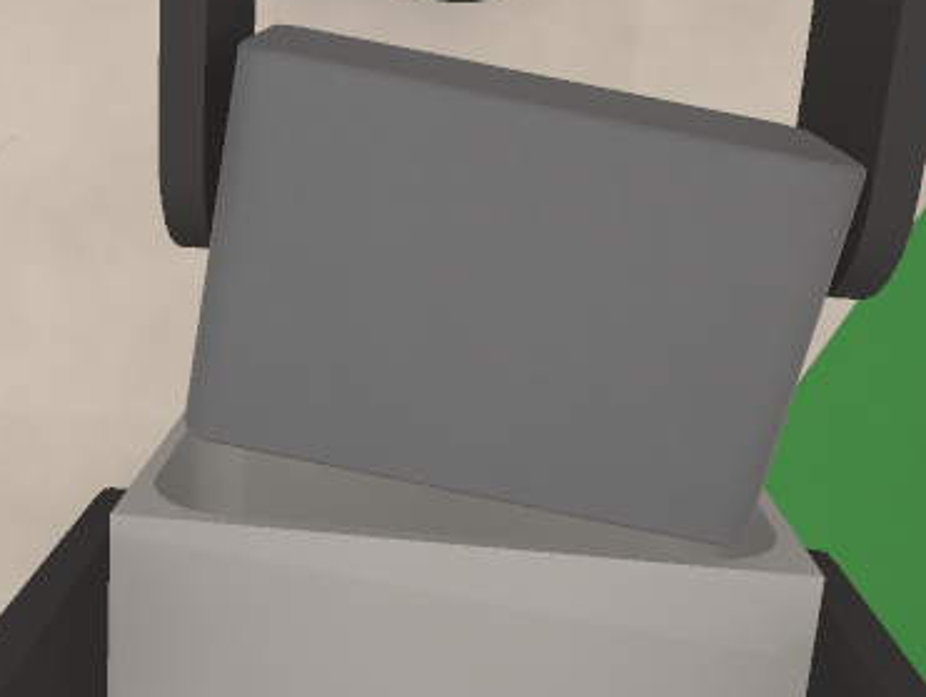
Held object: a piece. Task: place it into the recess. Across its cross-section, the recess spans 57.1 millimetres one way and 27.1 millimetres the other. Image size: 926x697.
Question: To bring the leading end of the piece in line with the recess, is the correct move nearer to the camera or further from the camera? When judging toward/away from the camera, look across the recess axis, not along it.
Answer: further

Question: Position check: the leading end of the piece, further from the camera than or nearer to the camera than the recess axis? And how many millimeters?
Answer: 6.2 mm nearer

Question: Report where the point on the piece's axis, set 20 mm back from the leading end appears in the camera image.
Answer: (512,237)

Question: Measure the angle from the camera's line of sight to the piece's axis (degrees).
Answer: 64

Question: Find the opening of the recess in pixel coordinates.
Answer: (461,474)

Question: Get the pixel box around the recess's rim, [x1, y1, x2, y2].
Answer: [135, 405, 798, 566]

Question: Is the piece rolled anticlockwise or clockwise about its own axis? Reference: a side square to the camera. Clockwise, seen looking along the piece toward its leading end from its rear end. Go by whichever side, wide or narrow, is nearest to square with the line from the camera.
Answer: anticlockwise

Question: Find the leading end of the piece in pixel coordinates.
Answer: (464,443)

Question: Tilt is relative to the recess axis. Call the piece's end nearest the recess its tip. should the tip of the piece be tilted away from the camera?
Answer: no

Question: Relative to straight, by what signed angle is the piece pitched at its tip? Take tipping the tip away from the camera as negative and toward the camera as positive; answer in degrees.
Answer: -5°

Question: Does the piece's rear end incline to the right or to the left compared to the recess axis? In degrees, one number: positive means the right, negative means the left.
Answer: 7

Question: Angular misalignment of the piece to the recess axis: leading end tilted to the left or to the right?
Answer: left

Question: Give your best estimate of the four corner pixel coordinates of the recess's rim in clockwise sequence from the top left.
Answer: (204,405), (723,449), (798,566), (135,507)

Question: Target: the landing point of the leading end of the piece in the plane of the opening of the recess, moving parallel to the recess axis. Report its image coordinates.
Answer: (459,500)

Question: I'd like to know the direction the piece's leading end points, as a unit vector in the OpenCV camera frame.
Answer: [-0.19, 0.93, 0.30]

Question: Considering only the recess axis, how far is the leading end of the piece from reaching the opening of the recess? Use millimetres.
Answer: 5.6 mm

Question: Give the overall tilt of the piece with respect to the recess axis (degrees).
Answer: 9
